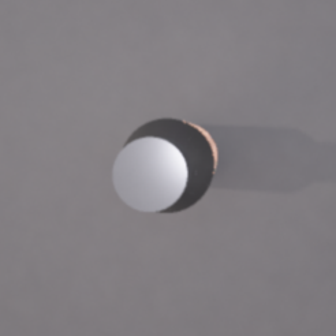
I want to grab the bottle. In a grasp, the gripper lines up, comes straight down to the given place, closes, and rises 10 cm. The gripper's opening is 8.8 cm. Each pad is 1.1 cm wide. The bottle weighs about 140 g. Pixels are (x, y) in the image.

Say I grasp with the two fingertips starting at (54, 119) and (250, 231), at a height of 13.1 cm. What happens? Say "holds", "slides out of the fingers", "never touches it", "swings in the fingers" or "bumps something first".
holds
